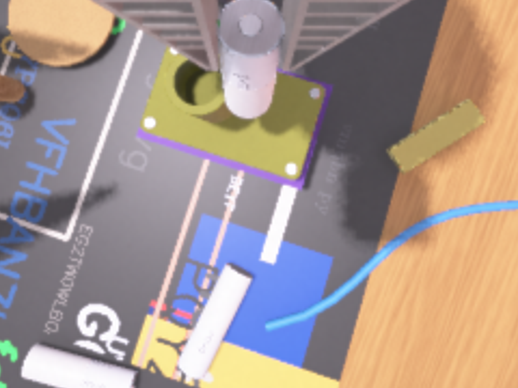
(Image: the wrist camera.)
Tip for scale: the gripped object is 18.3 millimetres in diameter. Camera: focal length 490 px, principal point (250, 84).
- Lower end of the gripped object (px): (248, 95)
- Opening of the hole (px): (197, 81)
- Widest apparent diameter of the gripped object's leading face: 47 px
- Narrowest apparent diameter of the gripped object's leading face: 44 px
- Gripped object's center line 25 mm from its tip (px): (249, 75)
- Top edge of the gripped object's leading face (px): (248, 73)
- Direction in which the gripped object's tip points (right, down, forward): [-0.01, 0.31, 0.95]
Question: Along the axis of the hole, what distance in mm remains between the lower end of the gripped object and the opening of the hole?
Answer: Can't tell exactly from nearly end-on: probably 0 to 12 mm. A side view would help.
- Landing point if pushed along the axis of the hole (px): (248, 96)
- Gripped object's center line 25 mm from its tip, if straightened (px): (246, 88)
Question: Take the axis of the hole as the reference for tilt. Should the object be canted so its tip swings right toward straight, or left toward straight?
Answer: Right
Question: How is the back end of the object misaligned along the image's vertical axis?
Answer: Tilted up
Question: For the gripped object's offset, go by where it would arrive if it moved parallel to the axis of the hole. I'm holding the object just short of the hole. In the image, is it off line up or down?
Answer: down
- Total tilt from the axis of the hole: 11°
